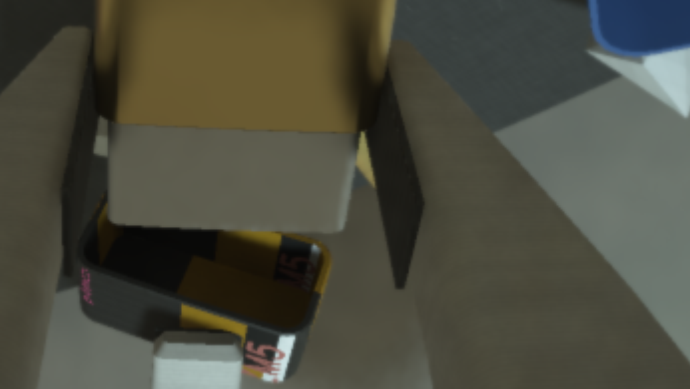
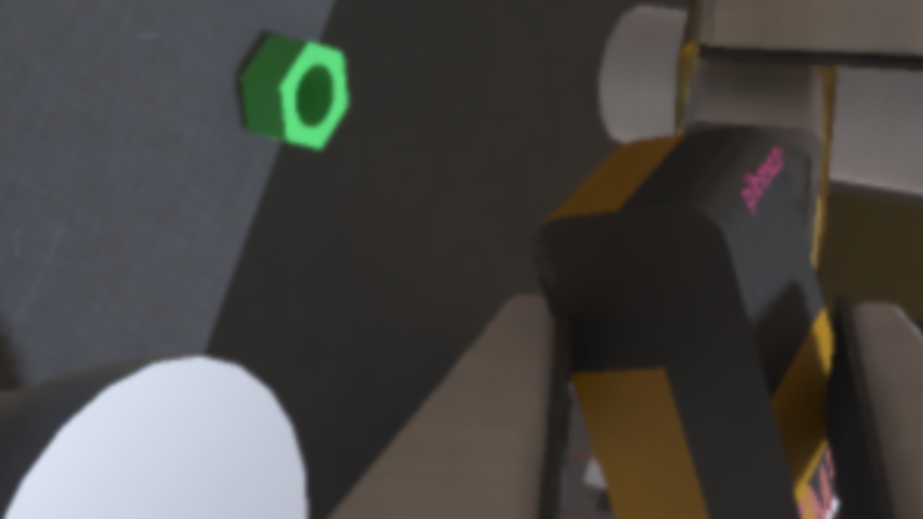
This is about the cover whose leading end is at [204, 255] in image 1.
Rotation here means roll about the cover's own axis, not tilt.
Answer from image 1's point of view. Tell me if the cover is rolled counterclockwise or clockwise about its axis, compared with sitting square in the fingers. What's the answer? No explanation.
Clockwise
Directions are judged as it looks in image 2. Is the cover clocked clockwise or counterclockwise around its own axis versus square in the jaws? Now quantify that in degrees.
Counterclockwise, 18 degrees
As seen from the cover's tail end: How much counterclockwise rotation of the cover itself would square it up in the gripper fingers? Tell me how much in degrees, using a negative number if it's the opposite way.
-18
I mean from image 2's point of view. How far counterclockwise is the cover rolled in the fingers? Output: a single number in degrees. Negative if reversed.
+18
